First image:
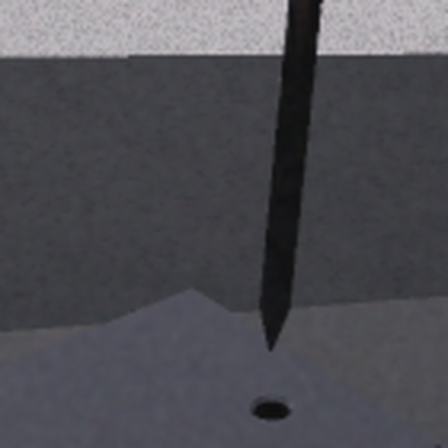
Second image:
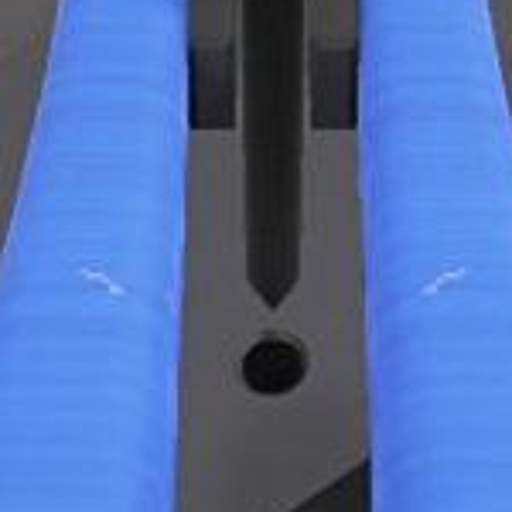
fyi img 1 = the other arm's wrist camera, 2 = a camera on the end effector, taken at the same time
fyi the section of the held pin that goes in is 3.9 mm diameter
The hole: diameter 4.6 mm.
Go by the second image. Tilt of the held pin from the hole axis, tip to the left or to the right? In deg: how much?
4 degrees left

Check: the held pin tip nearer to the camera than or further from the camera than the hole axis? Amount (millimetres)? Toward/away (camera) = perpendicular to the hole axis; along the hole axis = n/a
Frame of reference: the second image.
0.1 mm further

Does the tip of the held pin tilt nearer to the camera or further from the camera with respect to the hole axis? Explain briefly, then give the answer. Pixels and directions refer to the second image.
Tip at (273, 306)
30 mm back along its center line: (273, 103)
If it were straight, that would be at (234, 66)
The difference has a component of 40.8 px nearer to the camera
At about 13.12 px/mm, that's 40.8 / 13.12 = 3.1 mm
Its top leans asin(3.1 / 30) = 6° that way, so its tip points further from the camera
So: further

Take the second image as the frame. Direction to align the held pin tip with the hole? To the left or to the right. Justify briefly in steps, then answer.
Tip at (273, 306), hole at (271, 362)
Gap along the axis ≈ 8.0 mm
Pushed straight in, it lands at (281, 359)
Its miss has a component of 10.5 px to the right
Scale that way ≈ 13.45 px/mm
Offset = 10.5 / 13.45 = 0.8 mm
So: left
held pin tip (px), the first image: (270, 349)
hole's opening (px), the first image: (272, 407)
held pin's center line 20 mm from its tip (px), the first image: (285, 198)
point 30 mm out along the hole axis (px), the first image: (273, 191)
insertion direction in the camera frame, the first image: [0.01, 0.84, 0.54]
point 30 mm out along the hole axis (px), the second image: (233, 139)
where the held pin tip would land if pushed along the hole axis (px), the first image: (270, 404)

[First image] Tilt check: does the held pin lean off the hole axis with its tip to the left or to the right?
left

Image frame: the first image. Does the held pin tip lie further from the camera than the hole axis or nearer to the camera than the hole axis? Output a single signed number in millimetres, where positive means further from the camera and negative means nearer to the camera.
0.7
